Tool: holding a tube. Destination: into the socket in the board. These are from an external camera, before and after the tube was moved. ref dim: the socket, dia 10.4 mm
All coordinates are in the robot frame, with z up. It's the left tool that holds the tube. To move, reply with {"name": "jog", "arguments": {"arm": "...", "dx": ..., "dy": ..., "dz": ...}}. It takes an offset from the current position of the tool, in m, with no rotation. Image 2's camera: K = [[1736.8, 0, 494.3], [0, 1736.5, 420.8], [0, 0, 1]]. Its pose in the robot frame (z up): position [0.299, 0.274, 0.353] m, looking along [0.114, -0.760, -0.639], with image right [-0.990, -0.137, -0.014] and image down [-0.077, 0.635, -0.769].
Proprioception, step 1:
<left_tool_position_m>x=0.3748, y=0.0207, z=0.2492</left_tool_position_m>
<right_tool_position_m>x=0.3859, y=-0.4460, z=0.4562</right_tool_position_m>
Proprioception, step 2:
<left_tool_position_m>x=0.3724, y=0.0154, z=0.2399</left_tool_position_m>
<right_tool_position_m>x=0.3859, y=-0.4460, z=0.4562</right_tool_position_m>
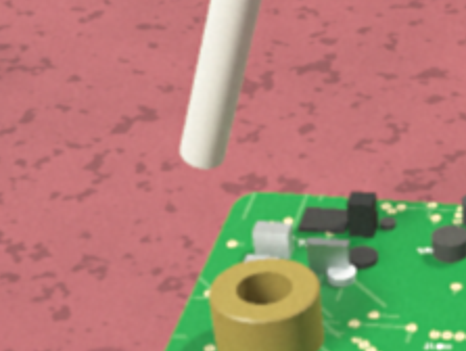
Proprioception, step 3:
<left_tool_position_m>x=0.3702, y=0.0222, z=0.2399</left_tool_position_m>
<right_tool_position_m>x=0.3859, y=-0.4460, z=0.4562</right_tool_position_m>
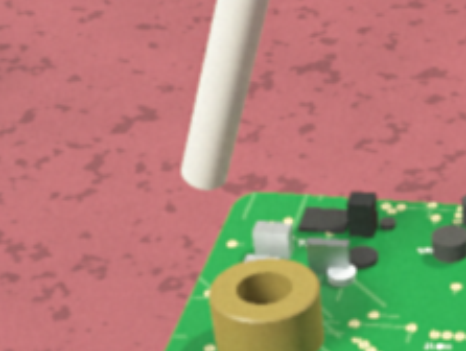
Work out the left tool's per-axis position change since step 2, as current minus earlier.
x=-0.0022, y=0.0068, z=0.0000
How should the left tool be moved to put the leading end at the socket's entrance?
{"name": "jog", "arguments": {"arm": "left", "dx": -0.0103, "dy": 0.0055, "dz": -0.0203}}
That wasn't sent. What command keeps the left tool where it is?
{"name": "jog", "arguments": {"arm": "left", "dx": 0.0000, "dy": 0.0000, "dz": 0.0000}}
